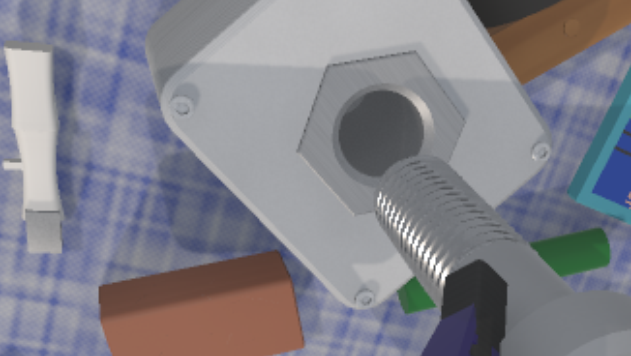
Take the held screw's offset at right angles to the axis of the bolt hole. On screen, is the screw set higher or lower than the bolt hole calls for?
lower
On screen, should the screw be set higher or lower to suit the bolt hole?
higher
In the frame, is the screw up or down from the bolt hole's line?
It's down from the line in the frame.
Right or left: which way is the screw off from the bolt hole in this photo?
It's off to the left.
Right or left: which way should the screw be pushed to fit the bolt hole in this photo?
It should be pushed to the right.
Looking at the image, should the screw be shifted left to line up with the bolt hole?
No
